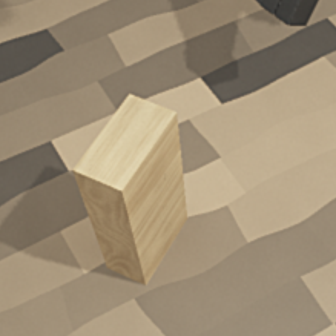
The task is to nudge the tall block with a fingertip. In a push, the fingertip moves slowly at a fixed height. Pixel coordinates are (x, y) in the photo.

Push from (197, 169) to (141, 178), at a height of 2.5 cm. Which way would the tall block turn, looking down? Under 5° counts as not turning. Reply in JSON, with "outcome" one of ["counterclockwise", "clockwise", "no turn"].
{"outcome": "counterclockwise"}
